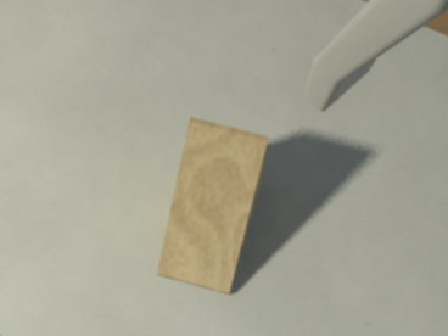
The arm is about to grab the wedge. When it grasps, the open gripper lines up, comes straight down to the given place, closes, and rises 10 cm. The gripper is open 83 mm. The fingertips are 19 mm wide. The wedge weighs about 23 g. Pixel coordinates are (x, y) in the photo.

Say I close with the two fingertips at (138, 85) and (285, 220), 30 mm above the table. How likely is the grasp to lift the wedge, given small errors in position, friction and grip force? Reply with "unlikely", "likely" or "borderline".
borderline
